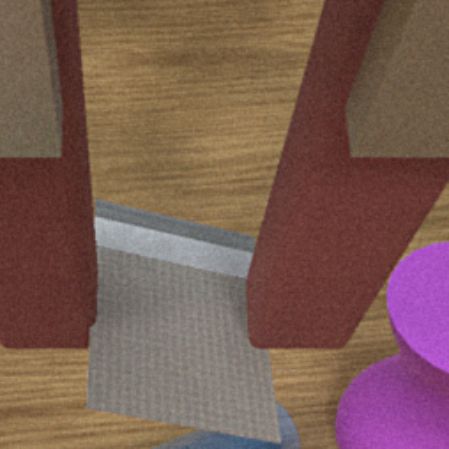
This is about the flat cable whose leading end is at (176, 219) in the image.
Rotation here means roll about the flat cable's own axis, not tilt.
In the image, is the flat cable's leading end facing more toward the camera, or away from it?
Away

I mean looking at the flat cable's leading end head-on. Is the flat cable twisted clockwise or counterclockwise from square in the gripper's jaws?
Counterclockwise

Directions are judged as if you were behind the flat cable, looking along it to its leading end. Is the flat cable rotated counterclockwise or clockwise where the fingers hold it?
Clockwise
